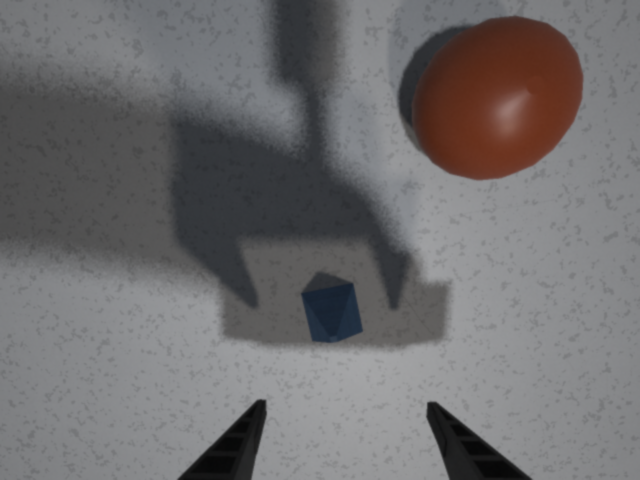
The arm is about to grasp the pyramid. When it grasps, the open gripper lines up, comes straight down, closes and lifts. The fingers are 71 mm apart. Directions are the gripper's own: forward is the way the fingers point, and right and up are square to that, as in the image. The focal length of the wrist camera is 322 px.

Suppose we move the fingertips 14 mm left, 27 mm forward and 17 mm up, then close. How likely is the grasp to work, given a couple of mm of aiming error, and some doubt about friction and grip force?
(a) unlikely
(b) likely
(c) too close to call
c

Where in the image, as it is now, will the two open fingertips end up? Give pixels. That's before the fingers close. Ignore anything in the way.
[247, 341] and [384, 343]

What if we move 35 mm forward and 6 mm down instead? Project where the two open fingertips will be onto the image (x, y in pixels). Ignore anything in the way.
[278, 373] and [406, 374]

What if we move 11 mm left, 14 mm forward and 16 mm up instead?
[247, 357] and [396, 358]

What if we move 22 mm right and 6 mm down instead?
[315, 419] and [474, 421]

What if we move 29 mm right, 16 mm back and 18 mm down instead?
[332, 473] and [508, 476]

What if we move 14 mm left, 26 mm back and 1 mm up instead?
[214, 455] and [409, 458]

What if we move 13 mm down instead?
[267, 431] and [424, 434]

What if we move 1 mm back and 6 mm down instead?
[266, 419] and [426, 422]
